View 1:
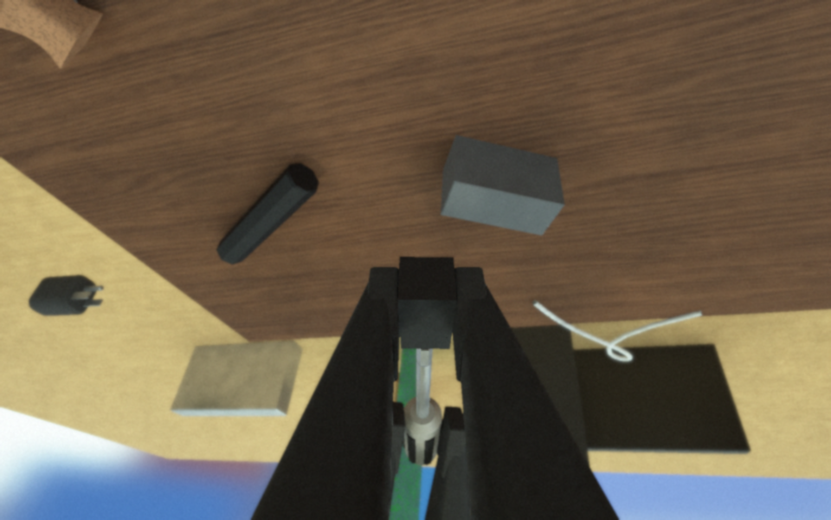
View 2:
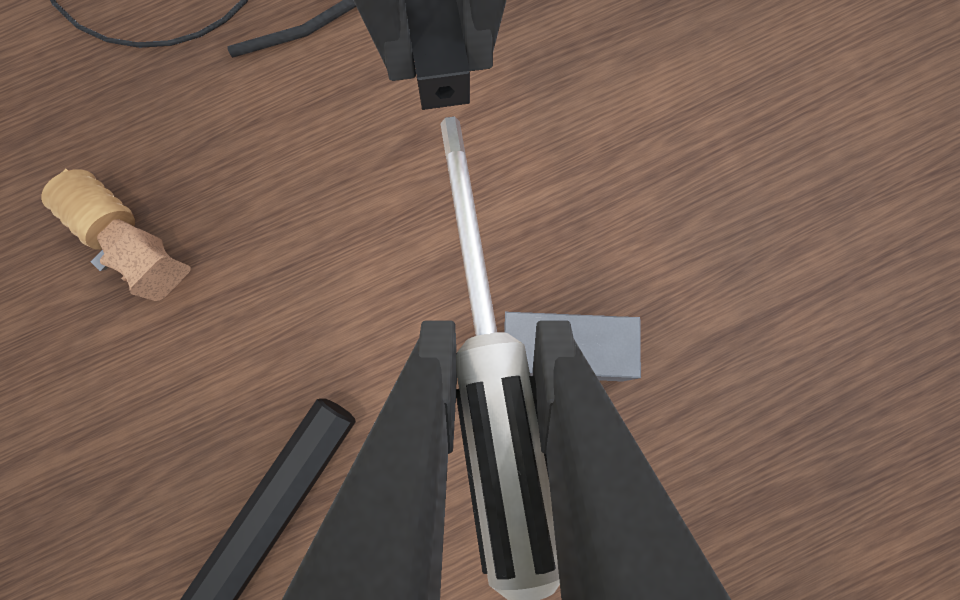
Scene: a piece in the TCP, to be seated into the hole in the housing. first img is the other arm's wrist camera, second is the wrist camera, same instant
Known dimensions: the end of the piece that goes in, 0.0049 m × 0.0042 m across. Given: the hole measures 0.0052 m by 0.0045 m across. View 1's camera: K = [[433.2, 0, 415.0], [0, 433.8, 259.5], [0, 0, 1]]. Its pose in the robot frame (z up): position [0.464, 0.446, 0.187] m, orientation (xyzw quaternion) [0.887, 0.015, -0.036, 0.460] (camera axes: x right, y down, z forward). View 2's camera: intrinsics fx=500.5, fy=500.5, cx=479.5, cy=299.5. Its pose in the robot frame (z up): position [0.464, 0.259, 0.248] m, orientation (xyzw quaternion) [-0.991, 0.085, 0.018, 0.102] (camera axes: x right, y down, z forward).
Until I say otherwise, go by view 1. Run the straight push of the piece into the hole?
Yes. It's lined up and straight, so slide it straight in.
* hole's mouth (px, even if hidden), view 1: (425, 329)
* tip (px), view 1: (424, 343)
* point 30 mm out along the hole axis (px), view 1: (423, 374)
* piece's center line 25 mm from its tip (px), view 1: (423, 379)
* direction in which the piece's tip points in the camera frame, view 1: [0.00, -0.63, -0.78]
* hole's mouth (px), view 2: (445, 92)
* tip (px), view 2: (449, 121)
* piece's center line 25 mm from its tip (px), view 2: (465, 211)
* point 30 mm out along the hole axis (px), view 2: (463, 198)
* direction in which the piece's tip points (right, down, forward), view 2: [-0.16, -0.95, 0.27]
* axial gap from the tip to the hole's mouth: 8.6 mm
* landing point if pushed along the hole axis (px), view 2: (444, 92)
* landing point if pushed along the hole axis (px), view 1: (425, 329)
